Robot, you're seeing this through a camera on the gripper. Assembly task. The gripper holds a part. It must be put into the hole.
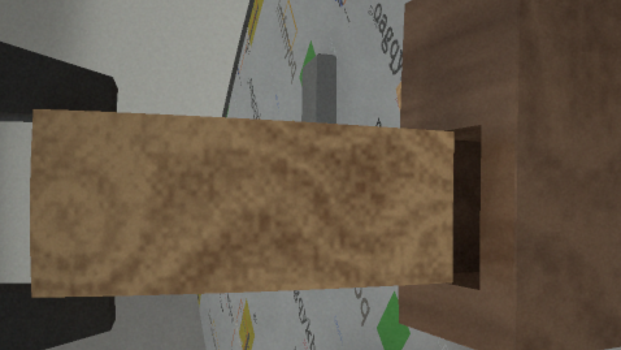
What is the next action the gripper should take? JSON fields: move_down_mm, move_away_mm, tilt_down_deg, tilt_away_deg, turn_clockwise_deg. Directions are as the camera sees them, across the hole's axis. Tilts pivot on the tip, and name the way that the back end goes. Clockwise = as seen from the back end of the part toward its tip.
{"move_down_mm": 0.0, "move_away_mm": 0.2, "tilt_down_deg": 0, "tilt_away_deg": 0, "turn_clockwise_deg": 0}
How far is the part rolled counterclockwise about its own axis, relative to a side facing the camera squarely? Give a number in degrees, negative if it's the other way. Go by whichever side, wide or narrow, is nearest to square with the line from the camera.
0
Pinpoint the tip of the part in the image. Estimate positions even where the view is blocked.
(419, 206)
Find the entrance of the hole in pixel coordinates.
(440, 206)
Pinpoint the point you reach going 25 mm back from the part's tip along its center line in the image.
(303, 205)
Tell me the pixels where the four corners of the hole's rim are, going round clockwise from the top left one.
(409, 137), (481, 124), (479, 290), (408, 275)
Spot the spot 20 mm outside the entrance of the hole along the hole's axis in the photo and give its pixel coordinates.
(352, 206)
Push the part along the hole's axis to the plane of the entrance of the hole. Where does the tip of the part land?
(441, 206)
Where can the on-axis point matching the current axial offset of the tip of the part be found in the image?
(418, 206)
